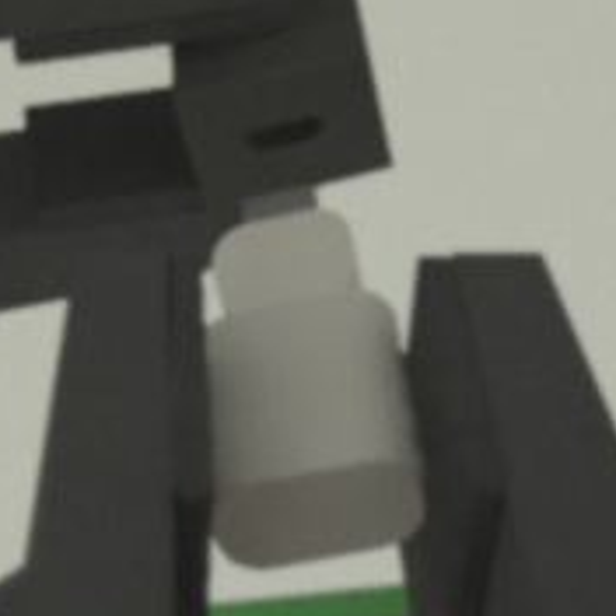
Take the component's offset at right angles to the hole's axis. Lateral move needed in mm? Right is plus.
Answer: 1 mm
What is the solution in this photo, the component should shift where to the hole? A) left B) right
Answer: B
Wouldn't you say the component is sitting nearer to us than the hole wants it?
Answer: No
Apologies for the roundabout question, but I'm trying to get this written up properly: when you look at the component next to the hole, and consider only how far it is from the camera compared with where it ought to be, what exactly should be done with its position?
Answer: Move it closer to the camera
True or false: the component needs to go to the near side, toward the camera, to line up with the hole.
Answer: True
